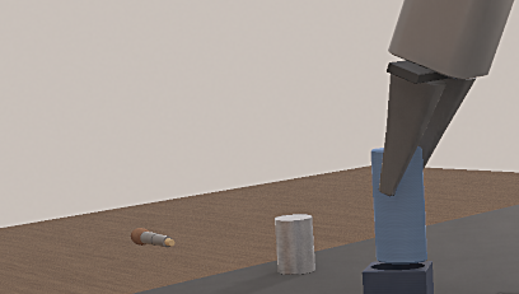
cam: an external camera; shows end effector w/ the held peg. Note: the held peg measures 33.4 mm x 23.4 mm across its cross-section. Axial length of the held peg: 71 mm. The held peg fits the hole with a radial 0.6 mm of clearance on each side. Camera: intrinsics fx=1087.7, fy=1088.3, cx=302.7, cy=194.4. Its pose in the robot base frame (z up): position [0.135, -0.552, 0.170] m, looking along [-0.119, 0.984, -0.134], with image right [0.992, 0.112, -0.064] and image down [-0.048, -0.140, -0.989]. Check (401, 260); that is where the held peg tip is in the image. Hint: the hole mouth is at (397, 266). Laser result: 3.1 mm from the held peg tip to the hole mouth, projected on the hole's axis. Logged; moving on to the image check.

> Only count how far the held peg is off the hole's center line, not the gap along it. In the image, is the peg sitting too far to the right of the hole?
Yes

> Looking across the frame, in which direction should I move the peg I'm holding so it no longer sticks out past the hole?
To the left.

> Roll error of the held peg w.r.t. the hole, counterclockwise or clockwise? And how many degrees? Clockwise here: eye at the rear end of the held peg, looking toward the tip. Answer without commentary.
14° clockwise

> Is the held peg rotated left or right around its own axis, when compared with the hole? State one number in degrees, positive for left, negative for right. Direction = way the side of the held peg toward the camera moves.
14

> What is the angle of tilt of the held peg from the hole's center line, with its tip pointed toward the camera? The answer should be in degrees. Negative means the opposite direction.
2

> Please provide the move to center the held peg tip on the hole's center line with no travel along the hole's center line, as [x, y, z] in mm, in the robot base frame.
[-2.7, -0.8, 0.0]

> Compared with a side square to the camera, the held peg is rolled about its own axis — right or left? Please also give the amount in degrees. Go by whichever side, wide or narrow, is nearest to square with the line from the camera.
24° left

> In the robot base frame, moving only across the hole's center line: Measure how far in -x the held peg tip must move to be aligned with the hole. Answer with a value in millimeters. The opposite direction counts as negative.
2.7

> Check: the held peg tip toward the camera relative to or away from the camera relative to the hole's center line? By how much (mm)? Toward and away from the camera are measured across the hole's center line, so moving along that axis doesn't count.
Unclear from this view: probably between 7.0 mm toward and 9.0 mm away. I'd look again from closer, or from another side.

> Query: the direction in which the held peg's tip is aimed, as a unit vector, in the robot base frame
[0.00, -0.03, -1.00]

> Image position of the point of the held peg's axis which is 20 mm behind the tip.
(400, 229)

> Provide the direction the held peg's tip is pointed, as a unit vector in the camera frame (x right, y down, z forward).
[0.06, 0.99, 0.11]

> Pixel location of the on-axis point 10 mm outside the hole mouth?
(396, 250)

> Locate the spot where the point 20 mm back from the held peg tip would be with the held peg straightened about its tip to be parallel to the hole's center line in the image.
(400, 229)

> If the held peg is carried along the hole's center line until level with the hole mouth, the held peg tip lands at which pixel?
(402, 265)
